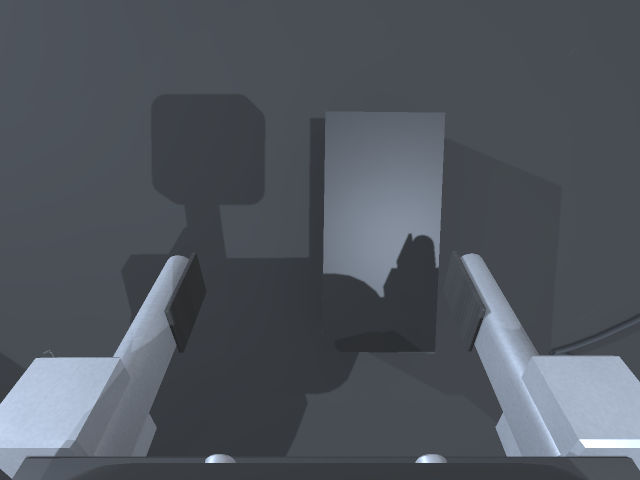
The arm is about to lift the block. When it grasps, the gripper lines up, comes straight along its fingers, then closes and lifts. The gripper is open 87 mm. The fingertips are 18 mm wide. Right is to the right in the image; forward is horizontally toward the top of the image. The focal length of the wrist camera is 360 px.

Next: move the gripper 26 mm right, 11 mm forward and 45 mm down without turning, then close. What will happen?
It's held firmly, and lifts cleanly.

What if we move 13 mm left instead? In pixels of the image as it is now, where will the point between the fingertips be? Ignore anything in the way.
(287, 271)

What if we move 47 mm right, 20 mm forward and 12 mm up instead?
(472, 215)

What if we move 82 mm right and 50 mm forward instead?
(563, 127)

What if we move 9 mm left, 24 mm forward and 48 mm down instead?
(306, 205)
